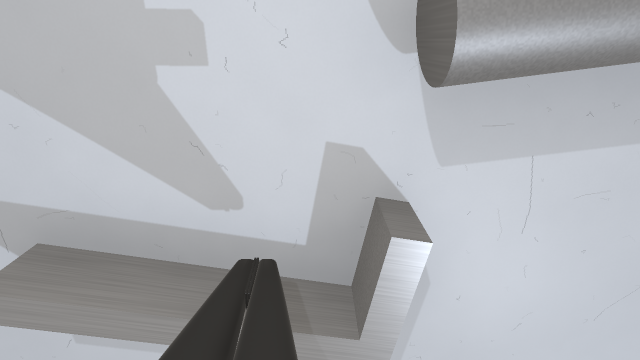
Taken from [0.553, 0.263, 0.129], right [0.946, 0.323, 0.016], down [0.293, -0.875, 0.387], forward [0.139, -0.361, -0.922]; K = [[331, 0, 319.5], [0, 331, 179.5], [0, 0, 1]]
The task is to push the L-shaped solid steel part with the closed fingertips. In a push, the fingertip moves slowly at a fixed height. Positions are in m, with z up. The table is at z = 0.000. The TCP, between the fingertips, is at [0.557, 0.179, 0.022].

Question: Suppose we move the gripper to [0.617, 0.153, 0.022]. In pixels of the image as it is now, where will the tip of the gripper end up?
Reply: [372, 345]

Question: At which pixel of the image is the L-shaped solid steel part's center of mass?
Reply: [246, 296]

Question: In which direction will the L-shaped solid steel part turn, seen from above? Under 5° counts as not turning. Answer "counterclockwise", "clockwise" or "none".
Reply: clockwise

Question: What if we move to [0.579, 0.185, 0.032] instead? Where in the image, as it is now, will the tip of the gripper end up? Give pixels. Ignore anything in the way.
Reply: [315, 284]

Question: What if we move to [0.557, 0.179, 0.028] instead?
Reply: [254, 275]
